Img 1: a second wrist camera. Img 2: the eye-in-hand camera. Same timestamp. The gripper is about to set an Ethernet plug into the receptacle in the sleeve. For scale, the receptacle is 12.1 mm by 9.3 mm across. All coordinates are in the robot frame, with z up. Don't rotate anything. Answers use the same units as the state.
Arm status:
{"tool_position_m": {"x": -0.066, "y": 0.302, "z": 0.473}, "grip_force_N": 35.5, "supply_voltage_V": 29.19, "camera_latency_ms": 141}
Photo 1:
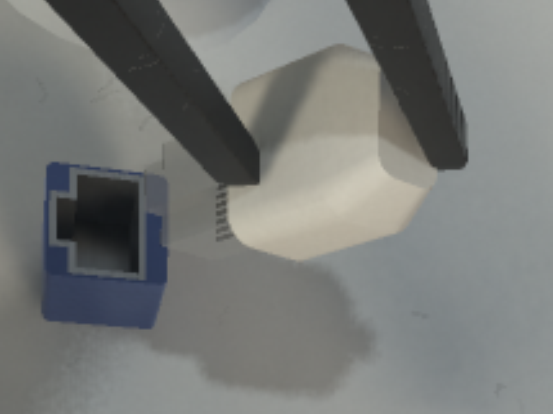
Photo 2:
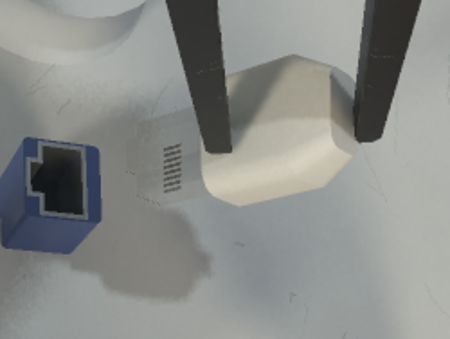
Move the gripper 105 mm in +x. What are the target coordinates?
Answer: {"x": 0.039, "y": 0.302, "z": 0.473}
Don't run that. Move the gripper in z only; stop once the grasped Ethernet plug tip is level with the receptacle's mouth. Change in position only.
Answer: {"x": 0.000, "y": 0.000, "z": -0.024}
